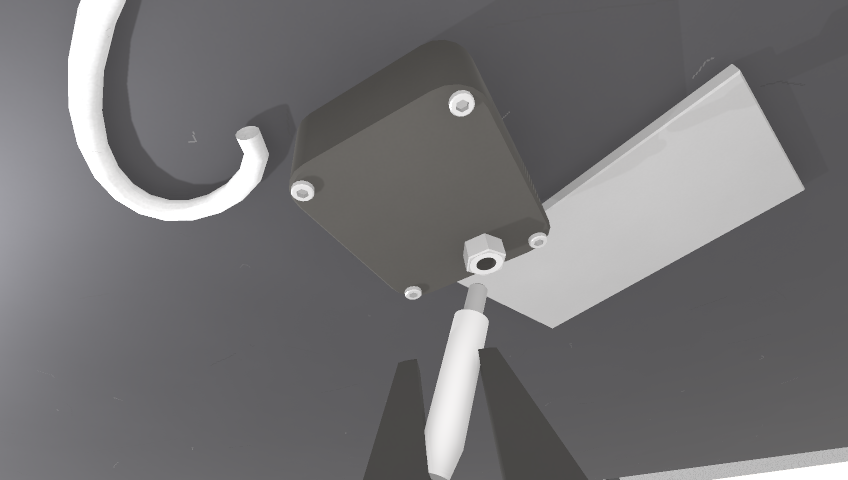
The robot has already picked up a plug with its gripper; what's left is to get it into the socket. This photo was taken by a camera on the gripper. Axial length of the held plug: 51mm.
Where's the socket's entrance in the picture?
(486, 263)
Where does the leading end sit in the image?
(478, 286)
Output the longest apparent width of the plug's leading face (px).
13
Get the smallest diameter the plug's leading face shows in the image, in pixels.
7
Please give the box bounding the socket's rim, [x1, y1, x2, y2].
[476, 257, 496, 270]
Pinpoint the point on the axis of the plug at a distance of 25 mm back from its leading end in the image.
(460, 365)
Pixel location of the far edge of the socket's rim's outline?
(487, 269)
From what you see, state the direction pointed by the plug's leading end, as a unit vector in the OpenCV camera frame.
[0.26, -0.74, 0.61]
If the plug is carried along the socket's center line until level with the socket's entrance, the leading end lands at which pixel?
(474, 267)
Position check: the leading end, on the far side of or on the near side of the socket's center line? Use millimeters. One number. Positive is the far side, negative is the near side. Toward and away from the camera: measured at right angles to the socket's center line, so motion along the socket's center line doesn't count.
0.5
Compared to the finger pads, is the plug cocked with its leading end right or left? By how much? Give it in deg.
22° right
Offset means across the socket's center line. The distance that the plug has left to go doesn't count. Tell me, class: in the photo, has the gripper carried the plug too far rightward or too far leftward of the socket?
It has carried it too far leftward.
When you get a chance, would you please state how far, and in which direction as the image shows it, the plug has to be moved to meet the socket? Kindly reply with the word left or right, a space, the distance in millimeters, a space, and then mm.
right 3.8 mm
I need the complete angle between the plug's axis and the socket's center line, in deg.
22
